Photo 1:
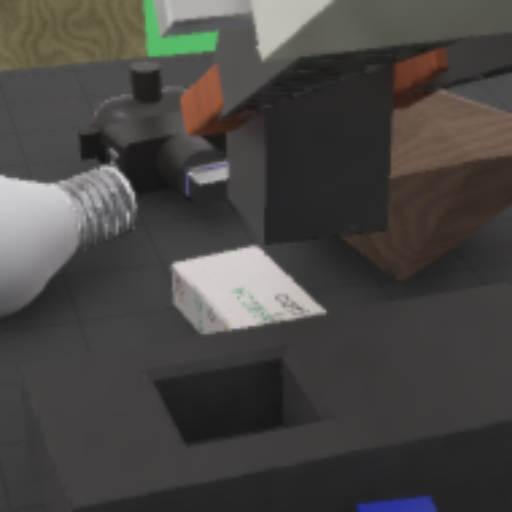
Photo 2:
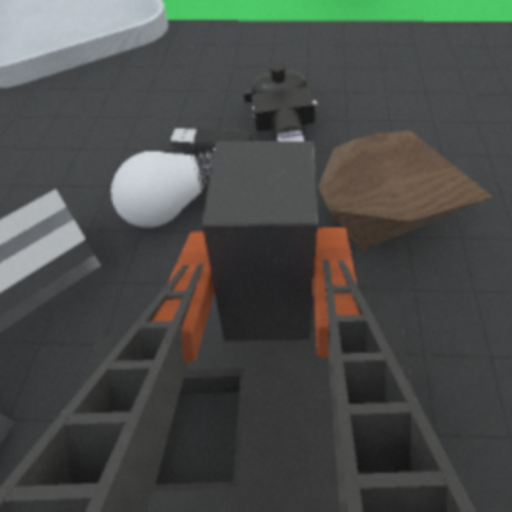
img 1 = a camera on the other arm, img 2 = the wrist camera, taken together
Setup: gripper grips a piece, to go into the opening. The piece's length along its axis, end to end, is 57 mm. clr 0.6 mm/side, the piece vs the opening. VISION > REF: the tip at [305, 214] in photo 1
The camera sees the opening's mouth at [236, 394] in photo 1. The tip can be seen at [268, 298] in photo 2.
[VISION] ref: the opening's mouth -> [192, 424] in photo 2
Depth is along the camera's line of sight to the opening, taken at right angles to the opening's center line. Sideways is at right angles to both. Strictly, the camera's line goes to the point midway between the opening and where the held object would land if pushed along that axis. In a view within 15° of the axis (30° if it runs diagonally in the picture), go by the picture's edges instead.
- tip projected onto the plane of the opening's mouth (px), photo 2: [272, 328]
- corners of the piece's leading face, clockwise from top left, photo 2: [232, 262], [307, 261], [309, 340], [223, 342]
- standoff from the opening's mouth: 21.2 mm
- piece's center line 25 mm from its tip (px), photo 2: [266, 253]
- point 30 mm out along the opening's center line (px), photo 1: [230, 245]
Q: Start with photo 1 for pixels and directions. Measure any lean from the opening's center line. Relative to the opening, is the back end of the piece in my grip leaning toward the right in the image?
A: Yes
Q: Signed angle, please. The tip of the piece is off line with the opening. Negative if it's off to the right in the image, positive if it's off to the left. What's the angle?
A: 2°
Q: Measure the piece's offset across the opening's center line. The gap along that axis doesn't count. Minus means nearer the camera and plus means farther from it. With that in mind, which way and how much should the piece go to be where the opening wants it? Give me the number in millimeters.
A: -31.3 mm
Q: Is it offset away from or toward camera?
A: Away
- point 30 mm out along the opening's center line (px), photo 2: [172, 389]
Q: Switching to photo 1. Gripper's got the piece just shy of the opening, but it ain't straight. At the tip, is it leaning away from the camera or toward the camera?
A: Toward
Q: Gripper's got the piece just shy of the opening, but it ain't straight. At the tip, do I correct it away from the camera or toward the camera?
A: Away
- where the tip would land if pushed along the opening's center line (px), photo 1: [307, 311]
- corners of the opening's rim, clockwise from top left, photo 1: [151, 373], [281, 350], [325, 415], [187, 442]
